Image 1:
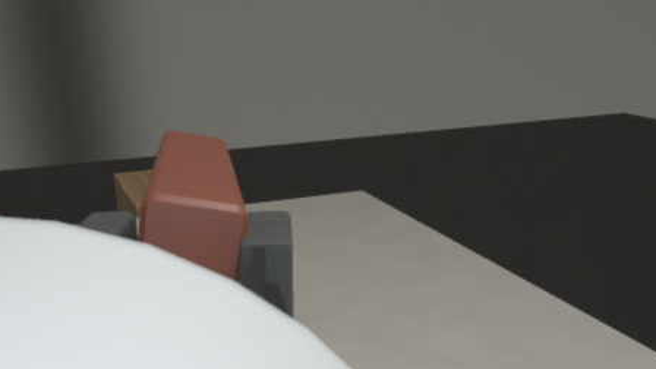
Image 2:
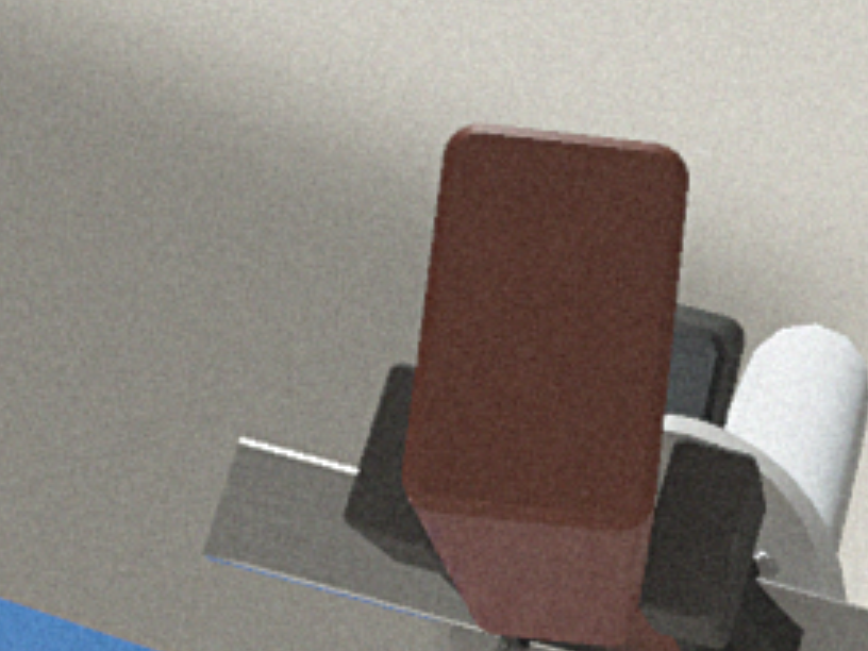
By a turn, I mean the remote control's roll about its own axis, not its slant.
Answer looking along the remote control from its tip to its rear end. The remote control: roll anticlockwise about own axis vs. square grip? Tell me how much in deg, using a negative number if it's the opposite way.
10
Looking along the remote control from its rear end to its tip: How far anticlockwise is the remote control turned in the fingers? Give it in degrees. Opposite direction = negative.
-10
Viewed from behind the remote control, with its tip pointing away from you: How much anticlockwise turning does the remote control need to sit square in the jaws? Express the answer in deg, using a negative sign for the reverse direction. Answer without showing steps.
10
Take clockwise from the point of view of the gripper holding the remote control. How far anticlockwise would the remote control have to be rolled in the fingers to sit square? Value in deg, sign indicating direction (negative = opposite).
10
